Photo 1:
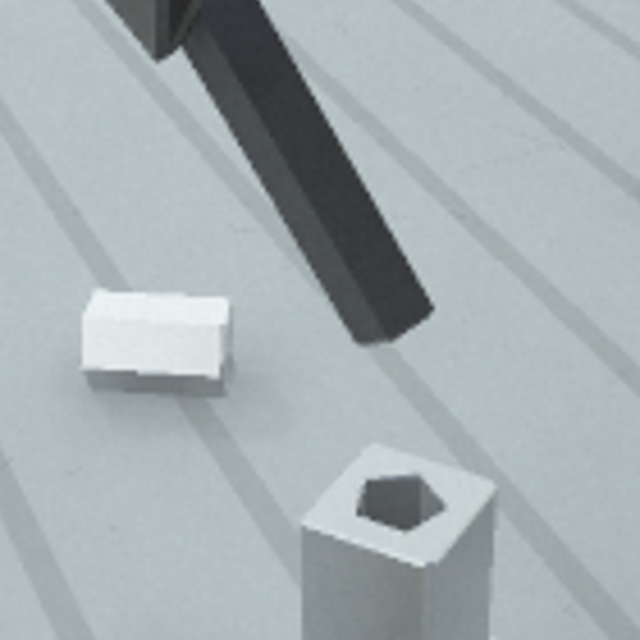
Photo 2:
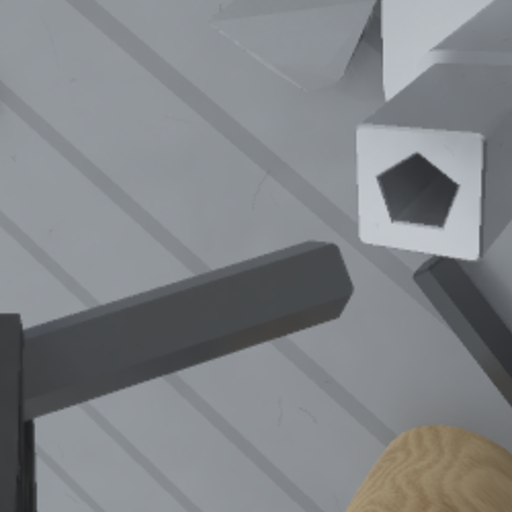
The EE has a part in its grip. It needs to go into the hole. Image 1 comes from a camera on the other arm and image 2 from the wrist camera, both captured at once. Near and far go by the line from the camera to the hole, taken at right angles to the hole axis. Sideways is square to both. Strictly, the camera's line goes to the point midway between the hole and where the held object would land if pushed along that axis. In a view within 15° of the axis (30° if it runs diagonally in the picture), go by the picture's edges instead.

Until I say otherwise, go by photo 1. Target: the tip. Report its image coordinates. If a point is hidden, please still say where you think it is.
[400, 326]

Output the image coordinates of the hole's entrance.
[399, 500]

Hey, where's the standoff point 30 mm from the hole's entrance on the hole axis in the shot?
[403, 282]

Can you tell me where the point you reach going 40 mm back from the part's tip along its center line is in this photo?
[215, 5]

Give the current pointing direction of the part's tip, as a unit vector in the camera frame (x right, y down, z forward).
[0.50, 0.82, 0.26]

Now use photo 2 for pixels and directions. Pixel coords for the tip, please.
[334, 274]

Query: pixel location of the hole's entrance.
[416, 193]

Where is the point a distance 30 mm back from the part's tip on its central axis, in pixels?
[99, 349]

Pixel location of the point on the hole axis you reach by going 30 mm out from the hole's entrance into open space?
[314, 297]

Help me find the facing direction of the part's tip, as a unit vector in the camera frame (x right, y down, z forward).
[0.94, -0.29, 0.19]

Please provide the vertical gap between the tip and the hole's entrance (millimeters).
24.3 mm

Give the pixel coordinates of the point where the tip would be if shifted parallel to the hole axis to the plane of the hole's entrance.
[415, 193]

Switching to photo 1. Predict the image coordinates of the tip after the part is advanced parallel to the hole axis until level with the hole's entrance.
[397, 500]

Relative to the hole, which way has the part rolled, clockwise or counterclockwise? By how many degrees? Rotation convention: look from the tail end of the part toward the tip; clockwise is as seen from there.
clockwise, 17°

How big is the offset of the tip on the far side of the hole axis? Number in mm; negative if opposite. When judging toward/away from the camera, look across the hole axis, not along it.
+0.1

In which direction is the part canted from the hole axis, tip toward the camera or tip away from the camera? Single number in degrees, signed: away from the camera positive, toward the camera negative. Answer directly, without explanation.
-17

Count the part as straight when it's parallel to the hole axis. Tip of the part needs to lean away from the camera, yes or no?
Yes

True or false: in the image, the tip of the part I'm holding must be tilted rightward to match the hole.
False
